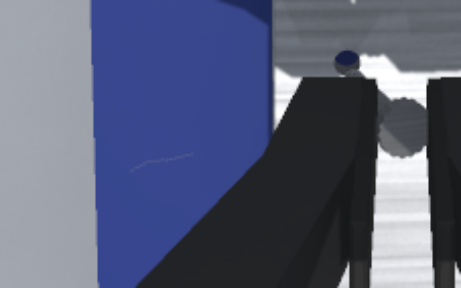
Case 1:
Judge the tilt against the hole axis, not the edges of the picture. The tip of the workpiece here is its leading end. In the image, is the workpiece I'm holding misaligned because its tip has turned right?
No

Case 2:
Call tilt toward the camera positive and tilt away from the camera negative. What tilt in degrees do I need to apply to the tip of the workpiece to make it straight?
-2°

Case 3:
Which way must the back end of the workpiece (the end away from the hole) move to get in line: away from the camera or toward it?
Toward it

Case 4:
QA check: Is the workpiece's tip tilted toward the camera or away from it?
The tip is tilted 2° toward the camera.
